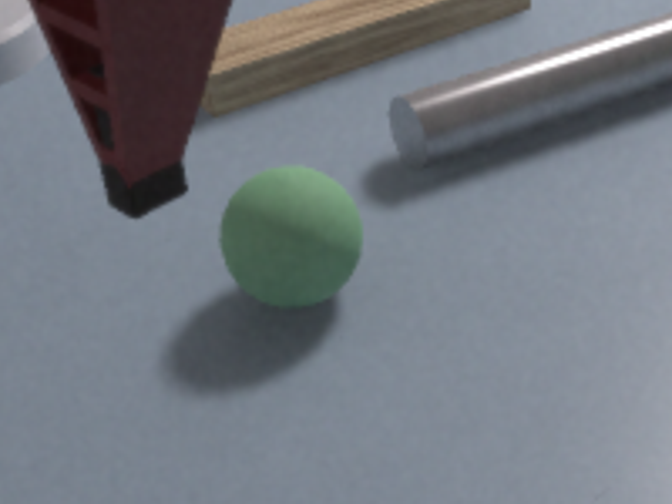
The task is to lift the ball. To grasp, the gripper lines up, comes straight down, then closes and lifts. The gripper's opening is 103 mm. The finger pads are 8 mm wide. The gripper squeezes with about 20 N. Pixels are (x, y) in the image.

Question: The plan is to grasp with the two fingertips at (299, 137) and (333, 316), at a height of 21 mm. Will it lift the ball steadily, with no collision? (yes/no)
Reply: yes
